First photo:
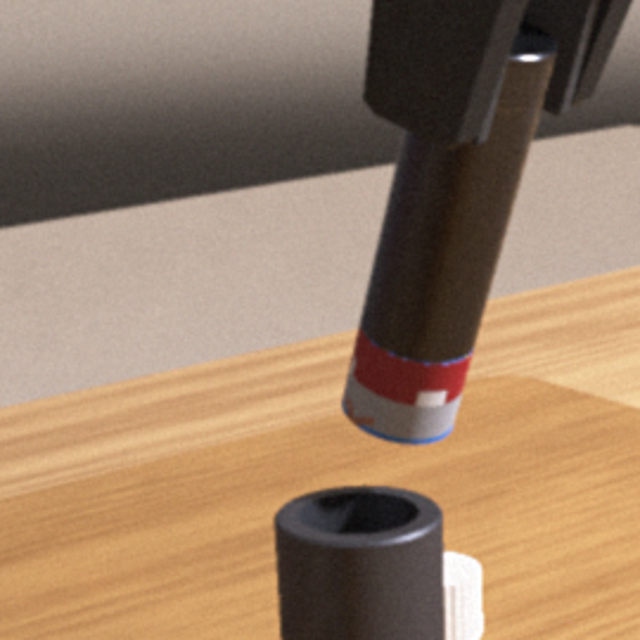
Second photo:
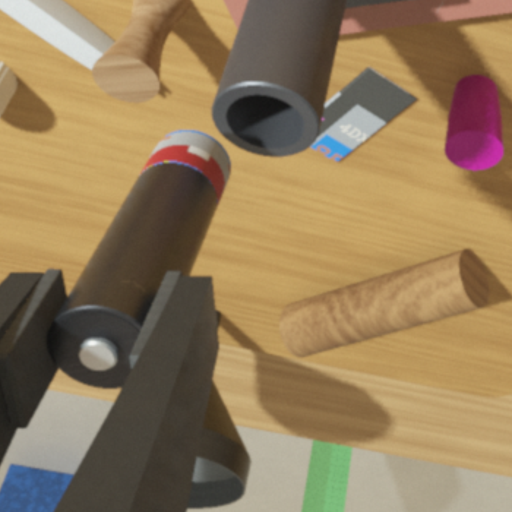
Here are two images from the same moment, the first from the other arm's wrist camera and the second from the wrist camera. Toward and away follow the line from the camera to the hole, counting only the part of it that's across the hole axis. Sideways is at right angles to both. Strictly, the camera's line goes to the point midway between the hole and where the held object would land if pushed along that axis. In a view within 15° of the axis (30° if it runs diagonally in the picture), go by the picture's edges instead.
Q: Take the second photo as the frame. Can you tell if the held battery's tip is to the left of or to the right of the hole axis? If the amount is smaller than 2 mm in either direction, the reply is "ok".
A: Left
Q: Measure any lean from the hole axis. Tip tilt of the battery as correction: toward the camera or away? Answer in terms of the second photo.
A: As correction, the tip should be tilted 19° toward the camera.
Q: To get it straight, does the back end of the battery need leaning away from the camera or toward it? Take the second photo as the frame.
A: Away from the camera
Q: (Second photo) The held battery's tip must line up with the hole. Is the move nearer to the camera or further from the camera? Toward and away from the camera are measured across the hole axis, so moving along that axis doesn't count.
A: Nearer
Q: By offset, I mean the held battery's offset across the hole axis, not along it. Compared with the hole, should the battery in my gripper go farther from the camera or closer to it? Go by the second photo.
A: It should go closer to the camera.
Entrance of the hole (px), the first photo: (358, 512)
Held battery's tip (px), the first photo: (396, 415)
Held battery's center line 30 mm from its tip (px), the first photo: (451, 197)
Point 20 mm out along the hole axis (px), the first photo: (352, 353)
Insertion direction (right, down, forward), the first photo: [0.06, 0.94, 0.34]
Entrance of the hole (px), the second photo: (265, 122)
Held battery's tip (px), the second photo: (192, 163)
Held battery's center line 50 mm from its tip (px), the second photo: (100, 350)
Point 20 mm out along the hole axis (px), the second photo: (242, 206)
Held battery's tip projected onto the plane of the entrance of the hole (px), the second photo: (204, 128)
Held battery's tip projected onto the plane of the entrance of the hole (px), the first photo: (398, 480)
